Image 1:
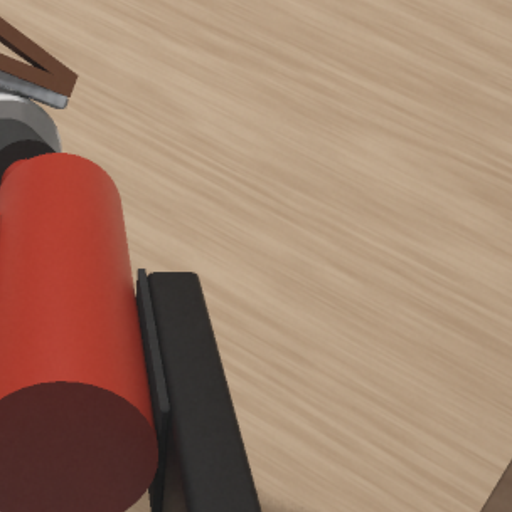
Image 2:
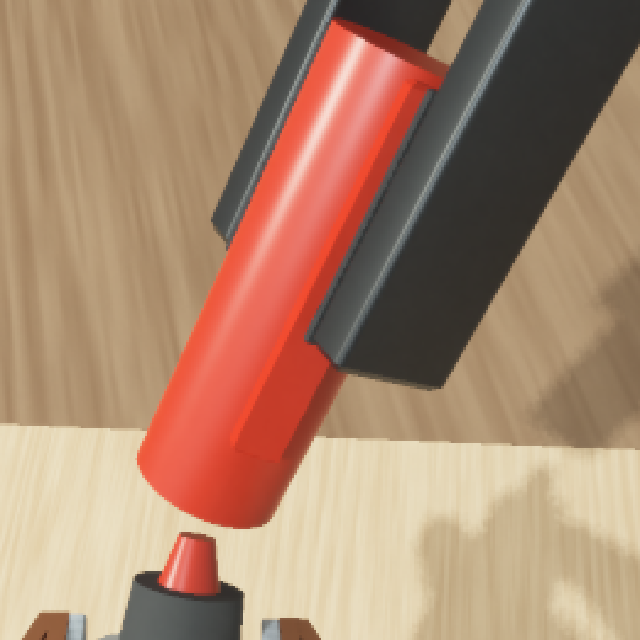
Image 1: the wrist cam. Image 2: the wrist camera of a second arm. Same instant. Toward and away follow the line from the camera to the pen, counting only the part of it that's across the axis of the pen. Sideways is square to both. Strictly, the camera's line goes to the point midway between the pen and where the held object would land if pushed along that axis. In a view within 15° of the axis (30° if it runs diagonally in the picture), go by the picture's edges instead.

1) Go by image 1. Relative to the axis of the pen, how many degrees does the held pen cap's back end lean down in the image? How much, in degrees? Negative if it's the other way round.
+19.4
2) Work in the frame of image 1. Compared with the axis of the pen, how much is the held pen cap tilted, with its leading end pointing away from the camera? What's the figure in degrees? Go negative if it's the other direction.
+15.6
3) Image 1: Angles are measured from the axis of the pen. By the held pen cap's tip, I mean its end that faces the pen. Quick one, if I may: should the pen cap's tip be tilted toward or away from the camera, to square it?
Toward
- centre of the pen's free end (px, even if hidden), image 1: [39, 196]
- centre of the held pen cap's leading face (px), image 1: [58, 210]
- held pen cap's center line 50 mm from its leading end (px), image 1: [62, 440]
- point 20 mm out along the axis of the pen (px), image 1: [103, 248]
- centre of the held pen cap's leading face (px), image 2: [205, 484]
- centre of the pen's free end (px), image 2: [197, 536]
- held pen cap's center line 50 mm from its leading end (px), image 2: [401, 82]
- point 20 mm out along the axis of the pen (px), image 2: [224, 370]
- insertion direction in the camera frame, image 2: [-0.16, 0.98, 0.11]
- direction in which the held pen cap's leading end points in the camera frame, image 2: [-0.38, 0.82, 0.44]
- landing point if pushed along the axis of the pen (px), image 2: [196, 536]
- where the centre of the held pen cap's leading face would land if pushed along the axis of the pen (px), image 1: [39, 195]
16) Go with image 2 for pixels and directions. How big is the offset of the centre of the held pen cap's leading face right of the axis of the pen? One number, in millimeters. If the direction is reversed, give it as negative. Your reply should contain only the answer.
-0.1
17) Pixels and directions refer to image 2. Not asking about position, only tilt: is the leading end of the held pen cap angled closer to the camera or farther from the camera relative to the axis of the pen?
farther
